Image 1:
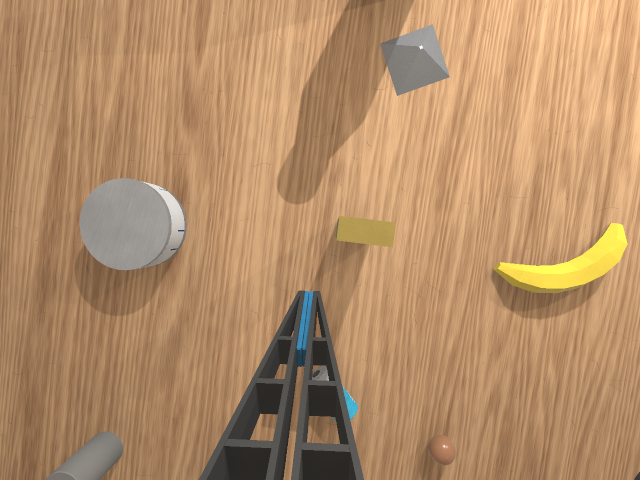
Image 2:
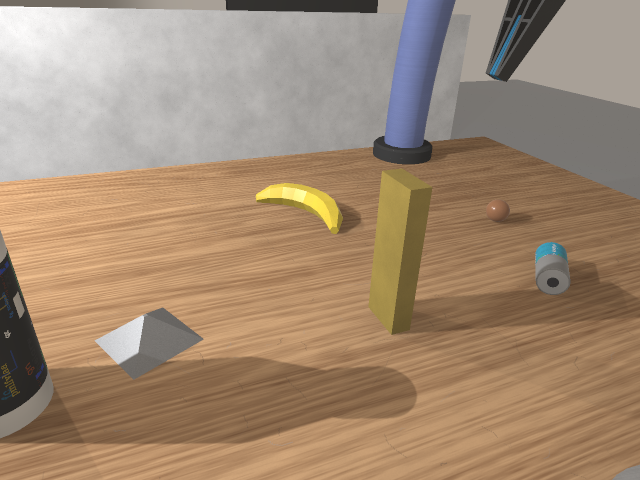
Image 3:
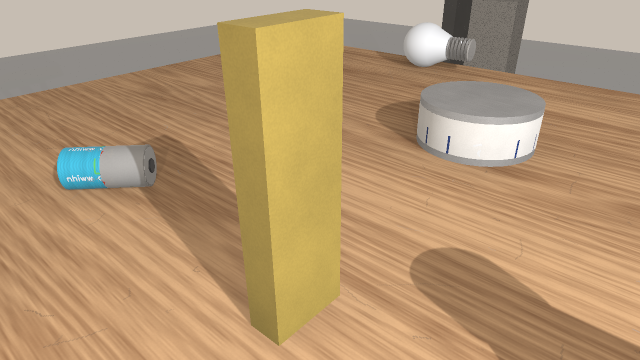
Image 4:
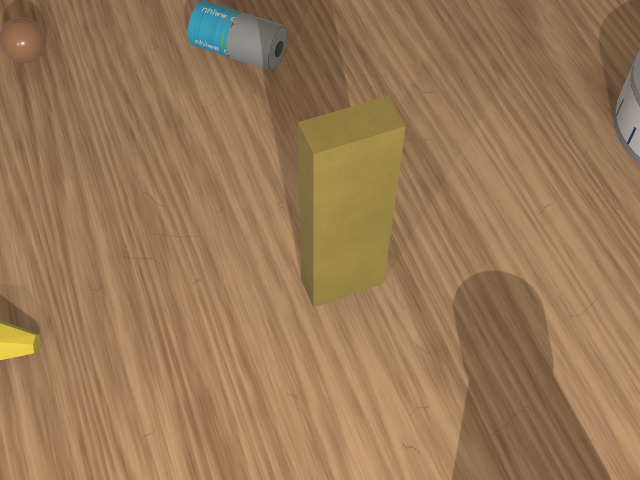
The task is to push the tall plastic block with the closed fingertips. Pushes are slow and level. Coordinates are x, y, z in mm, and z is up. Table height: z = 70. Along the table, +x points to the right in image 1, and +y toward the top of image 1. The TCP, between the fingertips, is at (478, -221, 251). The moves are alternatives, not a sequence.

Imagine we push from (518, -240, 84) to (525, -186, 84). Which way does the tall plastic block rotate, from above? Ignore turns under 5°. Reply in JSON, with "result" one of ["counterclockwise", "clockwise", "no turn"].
{"result": "counterclockwise"}

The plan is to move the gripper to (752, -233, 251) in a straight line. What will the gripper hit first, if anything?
Nothing

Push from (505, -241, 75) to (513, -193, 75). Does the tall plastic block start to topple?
No
